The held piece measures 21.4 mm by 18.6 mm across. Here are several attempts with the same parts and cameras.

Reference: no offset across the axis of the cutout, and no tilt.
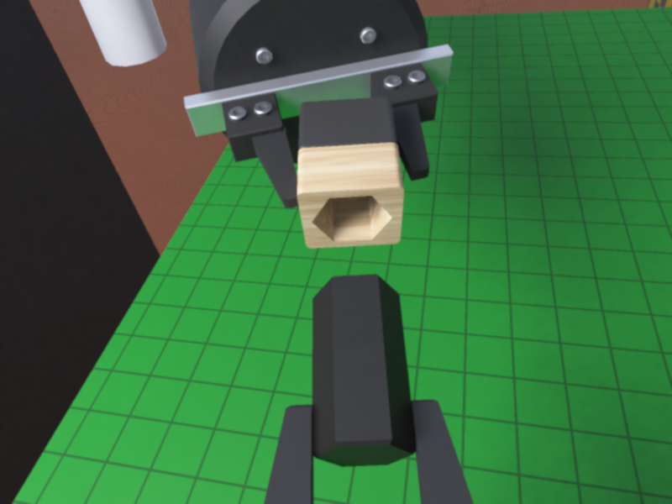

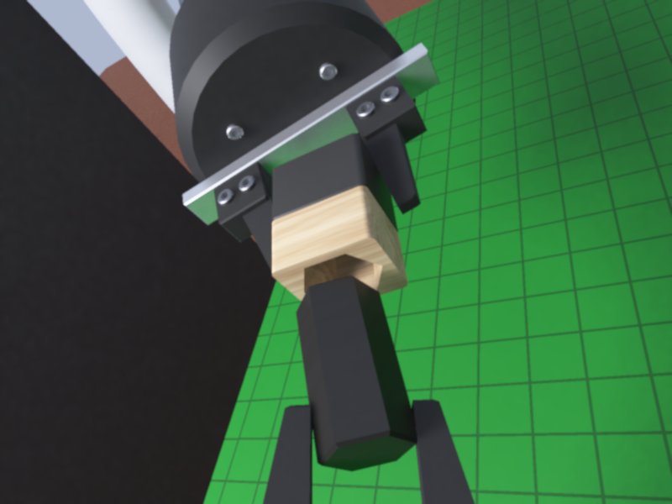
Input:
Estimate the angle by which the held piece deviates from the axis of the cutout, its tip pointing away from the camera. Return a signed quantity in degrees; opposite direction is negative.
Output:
3

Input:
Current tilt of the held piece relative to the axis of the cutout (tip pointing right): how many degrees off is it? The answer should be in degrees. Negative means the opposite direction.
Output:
-6

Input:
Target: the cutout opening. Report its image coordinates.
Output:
[342, 279]

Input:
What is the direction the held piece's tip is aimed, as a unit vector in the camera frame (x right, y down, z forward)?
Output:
[-0.17, -0.76, 0.63]

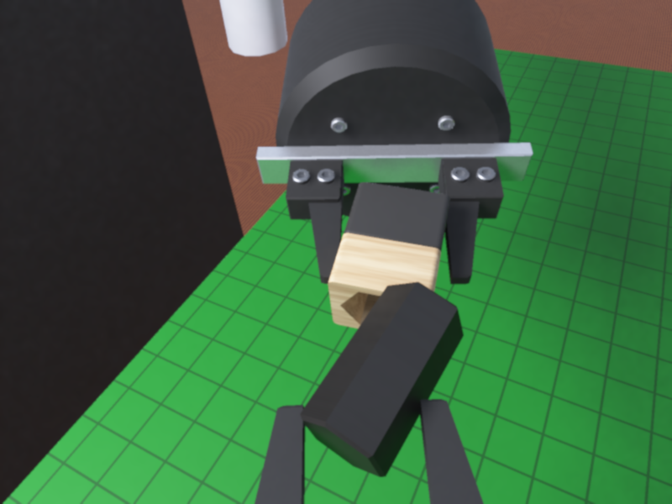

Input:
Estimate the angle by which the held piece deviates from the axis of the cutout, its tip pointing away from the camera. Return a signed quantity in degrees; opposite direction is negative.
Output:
-1

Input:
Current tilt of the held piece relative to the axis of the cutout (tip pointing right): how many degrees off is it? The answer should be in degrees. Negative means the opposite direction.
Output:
19

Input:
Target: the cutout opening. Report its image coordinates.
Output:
[378, 313]

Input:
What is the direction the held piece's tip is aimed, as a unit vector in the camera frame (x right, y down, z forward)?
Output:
[0.55, -0.70, 0.46]

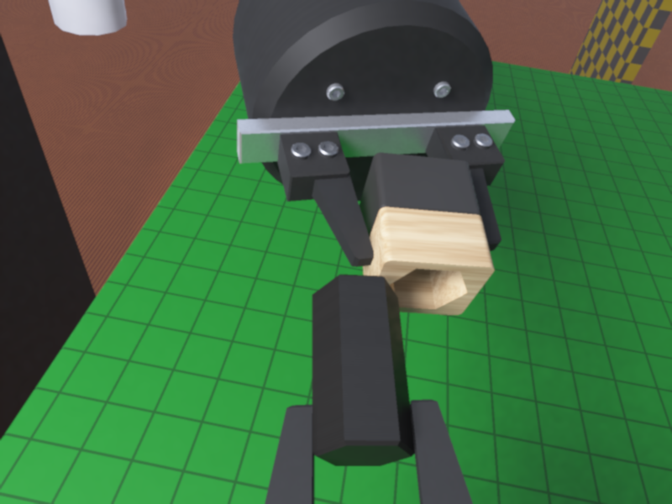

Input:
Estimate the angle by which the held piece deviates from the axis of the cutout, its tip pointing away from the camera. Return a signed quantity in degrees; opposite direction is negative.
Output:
0

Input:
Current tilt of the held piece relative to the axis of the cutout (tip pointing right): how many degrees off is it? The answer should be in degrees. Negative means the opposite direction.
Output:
0

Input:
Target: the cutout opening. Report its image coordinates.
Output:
[426, 290]

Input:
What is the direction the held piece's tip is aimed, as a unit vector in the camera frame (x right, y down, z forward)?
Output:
[-0.03, -0.82, 0.58]

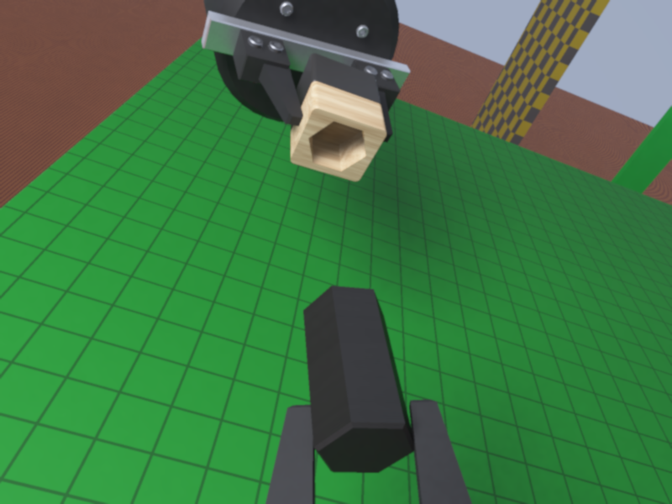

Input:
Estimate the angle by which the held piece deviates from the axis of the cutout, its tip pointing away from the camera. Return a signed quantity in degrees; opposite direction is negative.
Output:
9

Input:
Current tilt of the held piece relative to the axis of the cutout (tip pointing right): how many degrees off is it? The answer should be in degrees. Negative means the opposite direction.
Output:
-4

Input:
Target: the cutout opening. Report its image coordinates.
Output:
[337, 147]

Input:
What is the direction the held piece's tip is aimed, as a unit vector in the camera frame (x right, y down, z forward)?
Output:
[-0.11, -0.64, 0.76]

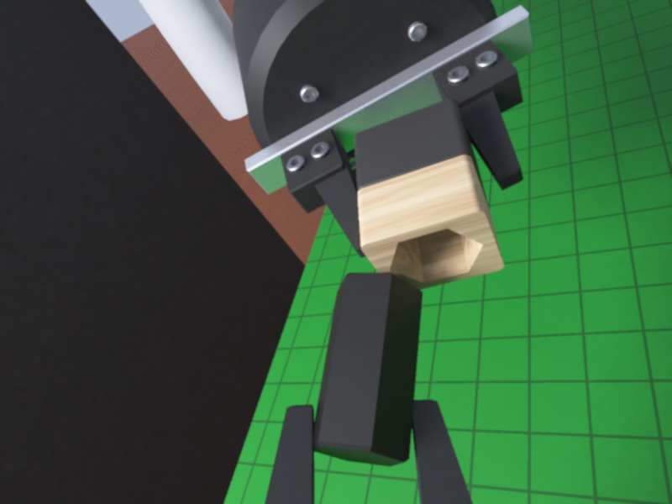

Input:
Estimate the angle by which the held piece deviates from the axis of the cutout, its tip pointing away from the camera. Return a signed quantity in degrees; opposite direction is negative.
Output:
-4

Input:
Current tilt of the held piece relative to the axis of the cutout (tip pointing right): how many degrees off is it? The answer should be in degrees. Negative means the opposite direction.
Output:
11

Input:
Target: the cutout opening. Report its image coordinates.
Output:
[434, 257]

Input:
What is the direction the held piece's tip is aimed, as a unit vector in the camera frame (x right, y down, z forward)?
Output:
[0.16, -0.86, 0.49]

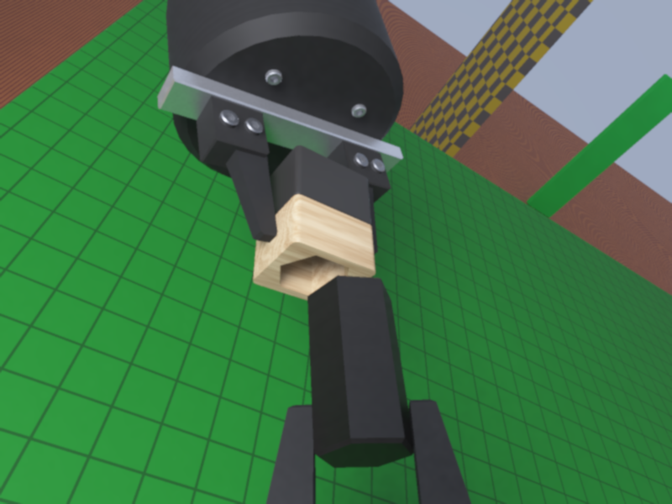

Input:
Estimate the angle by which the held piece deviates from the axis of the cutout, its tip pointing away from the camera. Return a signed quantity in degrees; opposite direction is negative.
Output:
2

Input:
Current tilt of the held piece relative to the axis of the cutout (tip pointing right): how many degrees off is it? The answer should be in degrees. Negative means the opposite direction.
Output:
-3

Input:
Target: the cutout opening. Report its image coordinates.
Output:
[313, 277]

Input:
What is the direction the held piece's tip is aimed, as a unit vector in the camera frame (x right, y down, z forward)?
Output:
[-0.07, -0.80, 0.60]

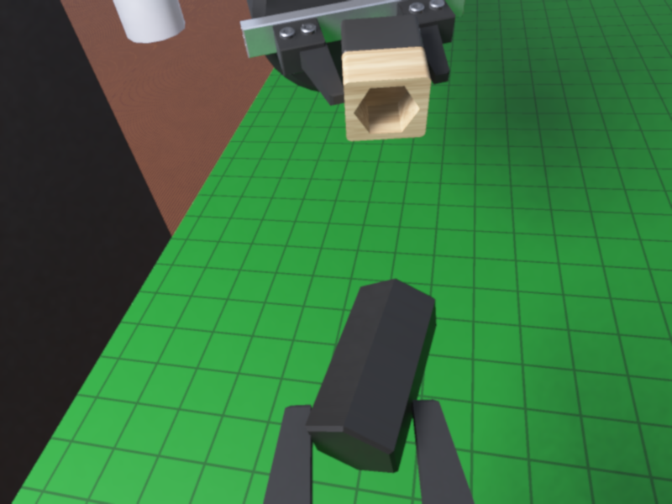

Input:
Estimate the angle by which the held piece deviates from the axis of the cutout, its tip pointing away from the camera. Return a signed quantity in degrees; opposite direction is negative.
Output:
8

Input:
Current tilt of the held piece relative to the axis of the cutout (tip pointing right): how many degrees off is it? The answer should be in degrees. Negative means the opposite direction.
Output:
20

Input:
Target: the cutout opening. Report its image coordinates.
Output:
[386, 111]

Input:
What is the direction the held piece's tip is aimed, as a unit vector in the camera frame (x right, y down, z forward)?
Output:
[0.33, -0.72, 0.60]
